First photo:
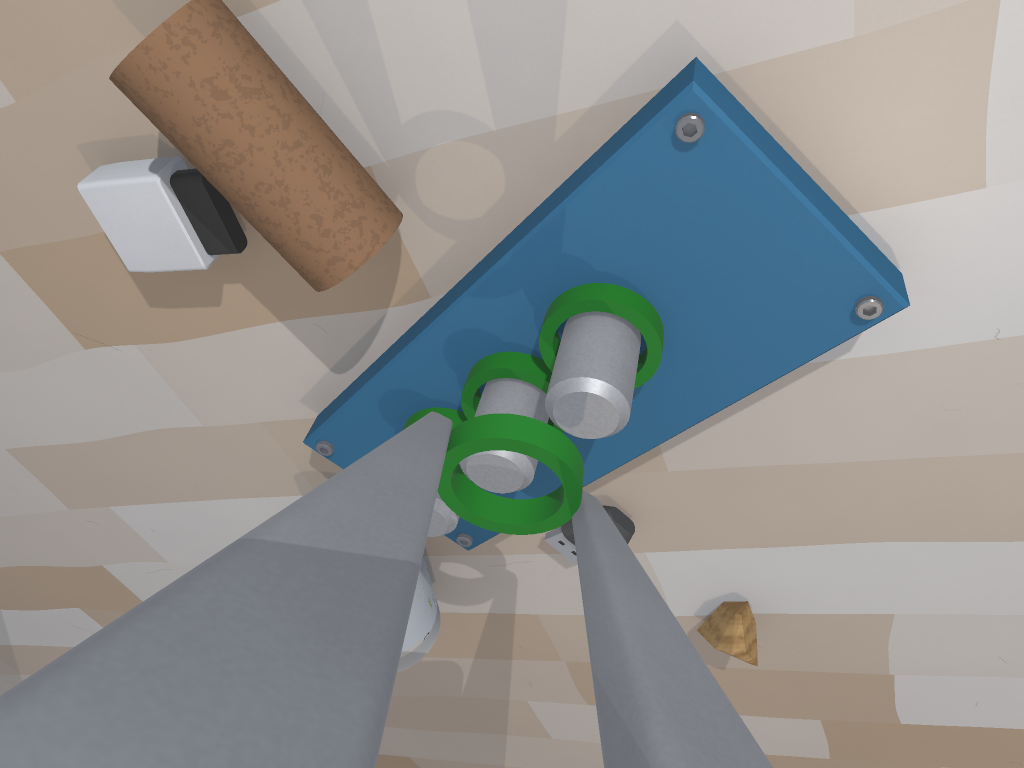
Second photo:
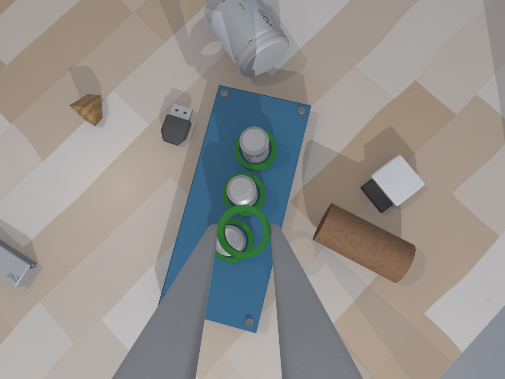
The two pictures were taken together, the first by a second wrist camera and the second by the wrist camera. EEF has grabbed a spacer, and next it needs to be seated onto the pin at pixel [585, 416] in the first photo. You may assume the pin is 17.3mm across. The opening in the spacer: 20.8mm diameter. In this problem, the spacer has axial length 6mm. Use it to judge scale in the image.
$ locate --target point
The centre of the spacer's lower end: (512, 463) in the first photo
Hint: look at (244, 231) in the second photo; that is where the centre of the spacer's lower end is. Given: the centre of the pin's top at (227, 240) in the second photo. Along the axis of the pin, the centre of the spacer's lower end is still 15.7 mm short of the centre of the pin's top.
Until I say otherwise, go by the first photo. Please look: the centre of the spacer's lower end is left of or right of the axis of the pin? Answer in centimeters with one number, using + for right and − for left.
-1.2
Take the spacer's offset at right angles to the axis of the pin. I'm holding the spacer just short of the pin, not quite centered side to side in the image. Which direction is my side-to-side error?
Leftward.
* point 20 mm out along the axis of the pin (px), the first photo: (569, 493)
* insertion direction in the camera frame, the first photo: [0.21, -0.67, 0.71]
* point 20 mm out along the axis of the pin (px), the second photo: (223, 240)
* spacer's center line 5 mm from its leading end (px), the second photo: (243, 231)
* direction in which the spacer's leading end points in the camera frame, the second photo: [0.10, 0.10, 0.99]
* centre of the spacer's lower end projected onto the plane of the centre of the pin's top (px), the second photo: (246, 232)
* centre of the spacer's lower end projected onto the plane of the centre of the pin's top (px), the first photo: (529, 405)
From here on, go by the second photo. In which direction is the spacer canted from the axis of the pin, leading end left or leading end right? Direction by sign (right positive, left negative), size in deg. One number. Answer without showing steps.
+3
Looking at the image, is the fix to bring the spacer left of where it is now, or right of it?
The fix is to bring it left.
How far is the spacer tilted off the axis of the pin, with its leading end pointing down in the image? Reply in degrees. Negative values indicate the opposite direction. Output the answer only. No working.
-2
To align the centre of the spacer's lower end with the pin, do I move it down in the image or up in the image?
down
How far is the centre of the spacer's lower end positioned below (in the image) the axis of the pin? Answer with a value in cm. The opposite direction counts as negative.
-0.5
